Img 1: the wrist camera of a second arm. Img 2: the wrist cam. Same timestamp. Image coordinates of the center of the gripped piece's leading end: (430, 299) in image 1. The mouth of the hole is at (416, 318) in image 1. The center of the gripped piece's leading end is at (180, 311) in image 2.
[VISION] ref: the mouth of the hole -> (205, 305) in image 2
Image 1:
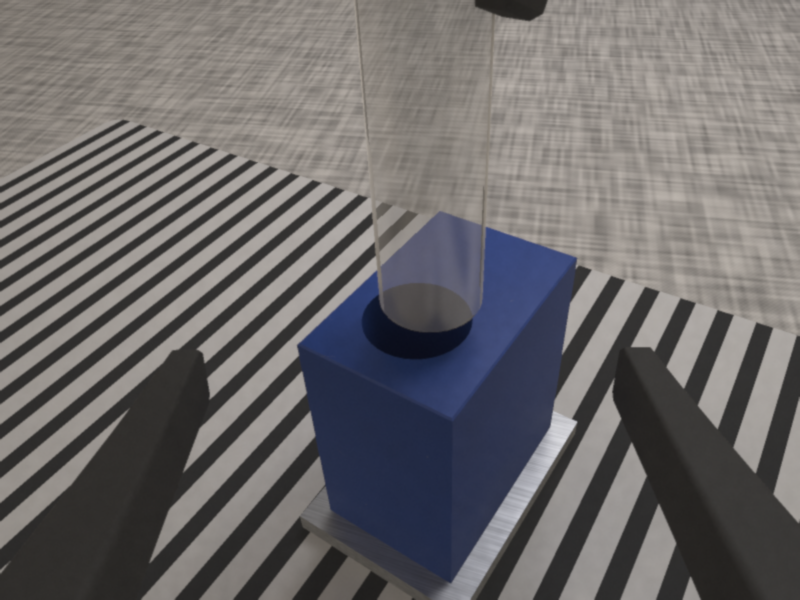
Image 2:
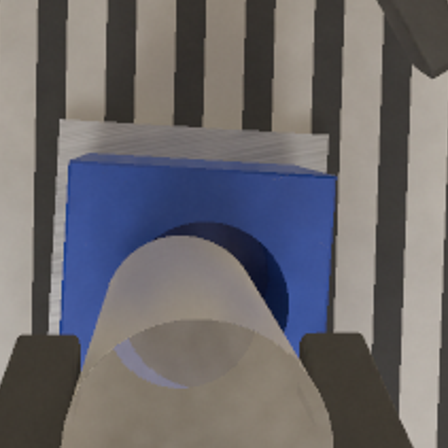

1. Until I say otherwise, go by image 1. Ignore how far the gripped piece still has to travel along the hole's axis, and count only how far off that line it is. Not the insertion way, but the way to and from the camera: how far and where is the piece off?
1.9 mm too close to the camera

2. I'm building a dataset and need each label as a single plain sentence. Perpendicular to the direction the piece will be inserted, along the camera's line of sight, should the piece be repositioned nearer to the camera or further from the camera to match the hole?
It should be repositioned further from the camera.

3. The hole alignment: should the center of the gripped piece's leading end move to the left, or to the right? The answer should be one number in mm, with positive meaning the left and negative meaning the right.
3.3

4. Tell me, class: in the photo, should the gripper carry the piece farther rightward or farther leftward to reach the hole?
It should carry it farther leftward.
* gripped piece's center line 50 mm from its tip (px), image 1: (426, 82)
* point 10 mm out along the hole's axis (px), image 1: (415, 285)
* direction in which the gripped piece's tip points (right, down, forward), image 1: [0.04, 0.74, 0.67]
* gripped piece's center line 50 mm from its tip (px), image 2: (187, 366)
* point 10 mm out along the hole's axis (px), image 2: (207, 313)
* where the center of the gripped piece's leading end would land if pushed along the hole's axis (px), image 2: (180, 305)
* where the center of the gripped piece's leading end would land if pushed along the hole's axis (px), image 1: (431, 324)
